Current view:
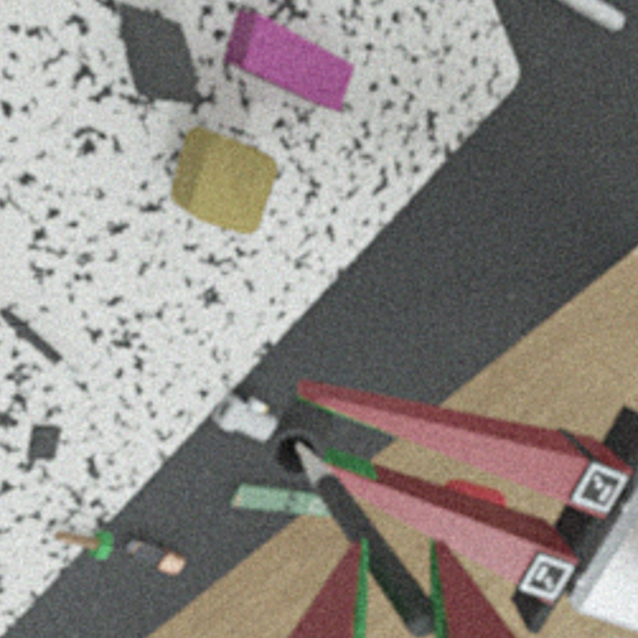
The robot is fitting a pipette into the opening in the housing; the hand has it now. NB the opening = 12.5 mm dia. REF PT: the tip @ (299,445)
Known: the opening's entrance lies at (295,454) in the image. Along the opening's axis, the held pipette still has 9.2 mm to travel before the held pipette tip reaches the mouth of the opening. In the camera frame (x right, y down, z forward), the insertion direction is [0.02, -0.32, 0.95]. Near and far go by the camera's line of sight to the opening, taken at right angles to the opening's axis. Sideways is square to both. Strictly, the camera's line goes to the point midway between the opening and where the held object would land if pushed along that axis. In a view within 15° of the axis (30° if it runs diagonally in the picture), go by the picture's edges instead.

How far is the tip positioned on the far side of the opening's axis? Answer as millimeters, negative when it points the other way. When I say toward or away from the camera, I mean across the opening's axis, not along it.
-6.6

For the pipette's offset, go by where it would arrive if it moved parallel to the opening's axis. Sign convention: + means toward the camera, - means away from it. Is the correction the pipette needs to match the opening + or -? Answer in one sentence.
The correction is -.

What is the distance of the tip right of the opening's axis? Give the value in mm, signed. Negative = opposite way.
0.0
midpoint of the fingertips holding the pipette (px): (398,567)
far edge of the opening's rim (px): (289,472)
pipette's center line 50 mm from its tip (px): (358,529)
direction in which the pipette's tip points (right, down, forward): [-0.36, -0.38, 0.85]
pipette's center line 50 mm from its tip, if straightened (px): (273,516)
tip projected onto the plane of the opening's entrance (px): (302,435)
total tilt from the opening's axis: 23°
